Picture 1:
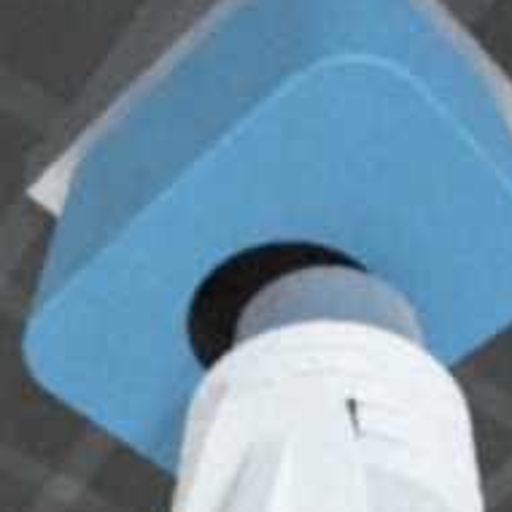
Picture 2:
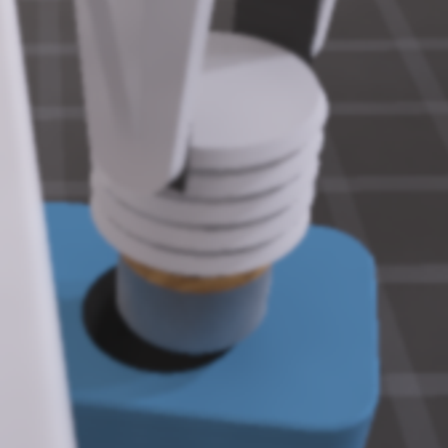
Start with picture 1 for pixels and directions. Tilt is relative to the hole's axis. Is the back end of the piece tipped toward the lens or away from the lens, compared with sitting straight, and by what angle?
Toward the lens, 3°

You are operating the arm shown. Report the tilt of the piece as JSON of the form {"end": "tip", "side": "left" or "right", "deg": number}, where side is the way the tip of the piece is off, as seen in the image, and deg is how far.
{"end": "tip", "side": "right", "deg": 3}

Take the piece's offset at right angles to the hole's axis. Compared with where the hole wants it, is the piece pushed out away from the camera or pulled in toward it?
Pulled in

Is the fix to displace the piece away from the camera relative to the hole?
Yes

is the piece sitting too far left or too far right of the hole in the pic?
too far right

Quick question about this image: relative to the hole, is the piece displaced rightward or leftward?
It's displaced rightward.
